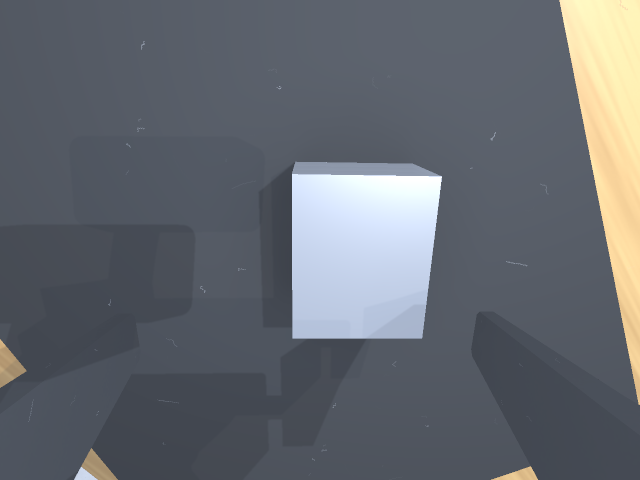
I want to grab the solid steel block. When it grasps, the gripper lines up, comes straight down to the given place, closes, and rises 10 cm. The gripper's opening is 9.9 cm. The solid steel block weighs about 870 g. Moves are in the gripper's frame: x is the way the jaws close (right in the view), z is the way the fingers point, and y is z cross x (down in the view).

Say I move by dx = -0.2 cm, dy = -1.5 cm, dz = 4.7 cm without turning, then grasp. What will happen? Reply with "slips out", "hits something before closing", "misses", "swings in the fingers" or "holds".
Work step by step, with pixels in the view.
Open fingertips: (178, 236) and (425, 237)
Their height above the table: 1.6 cm
Way in: clear.
The fingers overlap it by 2.0 cm from their tips.
Width at the pads: 4.9 cm
Once gripped, the pads press on it head-on.
Weight: about 870 g
Center of mass: (356, 246), 0.3 cm horizontally from the middle of where it's gripped
The pads can hold that.
Answer: holds
